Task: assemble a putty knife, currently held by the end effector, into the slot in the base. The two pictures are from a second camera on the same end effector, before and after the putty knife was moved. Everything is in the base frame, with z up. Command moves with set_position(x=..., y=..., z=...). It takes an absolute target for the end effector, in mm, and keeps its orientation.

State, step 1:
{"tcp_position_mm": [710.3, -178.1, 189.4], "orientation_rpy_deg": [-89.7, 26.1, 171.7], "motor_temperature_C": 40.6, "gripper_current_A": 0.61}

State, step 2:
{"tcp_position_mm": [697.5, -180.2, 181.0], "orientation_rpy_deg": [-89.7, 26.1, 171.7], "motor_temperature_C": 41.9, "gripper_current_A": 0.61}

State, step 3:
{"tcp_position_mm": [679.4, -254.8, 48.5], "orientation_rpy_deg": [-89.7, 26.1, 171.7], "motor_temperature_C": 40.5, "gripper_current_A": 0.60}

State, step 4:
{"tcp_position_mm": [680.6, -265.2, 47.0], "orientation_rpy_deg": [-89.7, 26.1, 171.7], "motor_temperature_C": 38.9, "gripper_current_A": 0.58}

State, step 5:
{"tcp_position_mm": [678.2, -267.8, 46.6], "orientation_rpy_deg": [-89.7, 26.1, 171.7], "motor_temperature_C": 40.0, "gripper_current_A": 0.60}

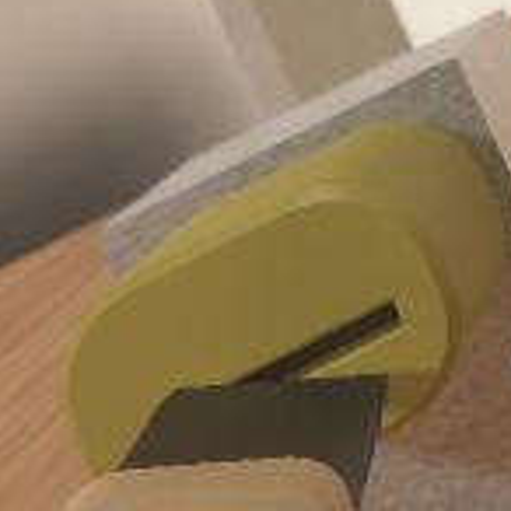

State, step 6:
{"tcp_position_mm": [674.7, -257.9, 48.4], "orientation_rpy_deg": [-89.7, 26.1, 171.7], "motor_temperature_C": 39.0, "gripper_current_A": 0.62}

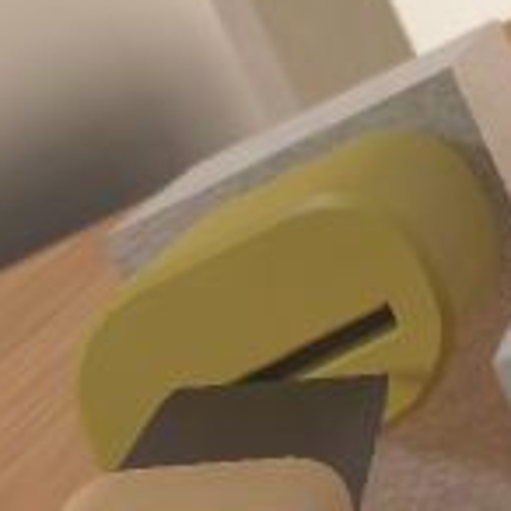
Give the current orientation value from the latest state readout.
[-89.7, 26.1, 171.7]
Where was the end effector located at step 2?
[697.5, -180.2, 181.0]
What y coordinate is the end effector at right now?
-257.9
